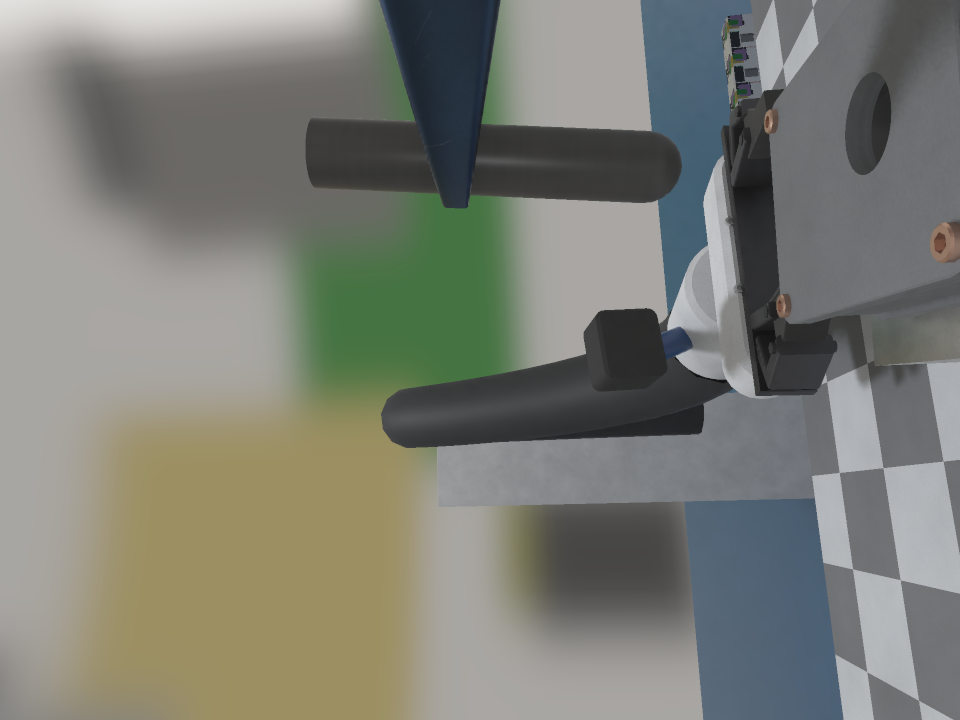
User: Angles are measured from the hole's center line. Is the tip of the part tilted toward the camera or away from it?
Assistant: away

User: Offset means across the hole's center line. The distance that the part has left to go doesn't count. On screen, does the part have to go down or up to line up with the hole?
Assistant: Up

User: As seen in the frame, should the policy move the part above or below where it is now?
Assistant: Above

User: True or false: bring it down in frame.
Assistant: False

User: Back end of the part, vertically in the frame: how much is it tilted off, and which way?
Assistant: 7°, up

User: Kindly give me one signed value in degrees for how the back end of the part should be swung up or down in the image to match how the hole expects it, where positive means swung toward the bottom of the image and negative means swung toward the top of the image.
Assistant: +7°

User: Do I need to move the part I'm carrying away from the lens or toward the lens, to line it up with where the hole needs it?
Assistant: I need to move it toward the lens.
